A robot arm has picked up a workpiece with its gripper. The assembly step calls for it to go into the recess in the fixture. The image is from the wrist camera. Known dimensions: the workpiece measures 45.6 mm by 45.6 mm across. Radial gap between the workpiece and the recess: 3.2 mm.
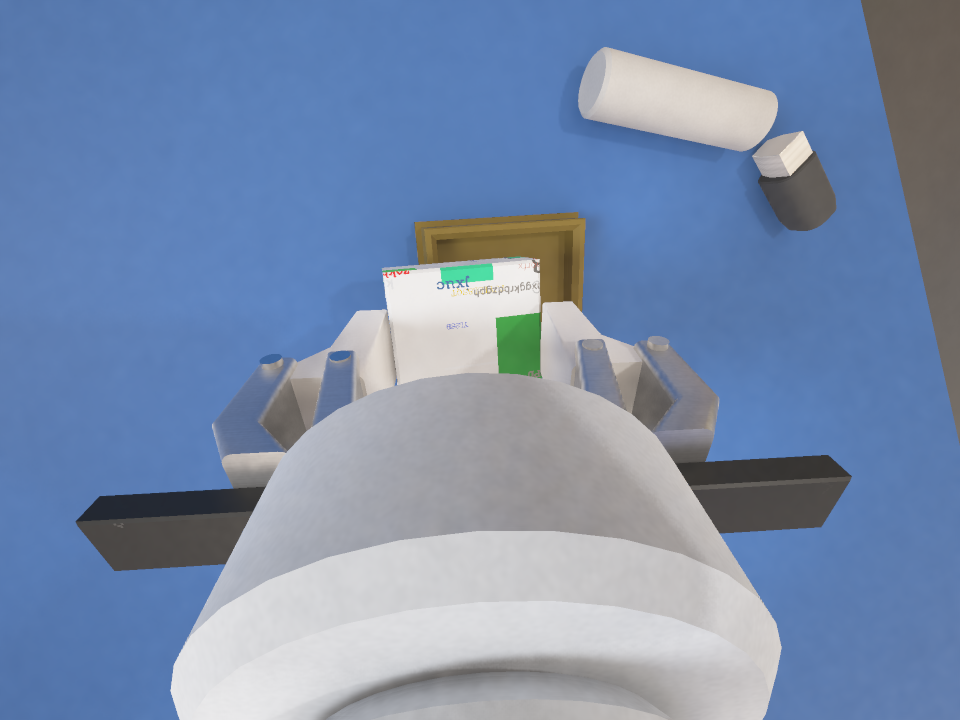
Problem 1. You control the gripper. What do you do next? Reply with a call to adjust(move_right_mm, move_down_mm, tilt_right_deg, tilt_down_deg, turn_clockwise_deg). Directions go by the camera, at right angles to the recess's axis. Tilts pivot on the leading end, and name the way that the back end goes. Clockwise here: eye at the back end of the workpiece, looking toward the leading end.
adjust(22.8, -4.5, 0, 3, 0)
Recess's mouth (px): [510, 306]
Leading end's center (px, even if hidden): [457, 329]
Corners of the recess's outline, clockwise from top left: [437, 240], [575, 230], [571, 360], [449, 378]
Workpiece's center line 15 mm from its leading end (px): [467, 339]
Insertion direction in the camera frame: [-0.24, -0.33, 0.91]
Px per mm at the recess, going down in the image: 2.6
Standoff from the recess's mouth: 11.6 mm
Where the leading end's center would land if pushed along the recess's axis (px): [452, 321]
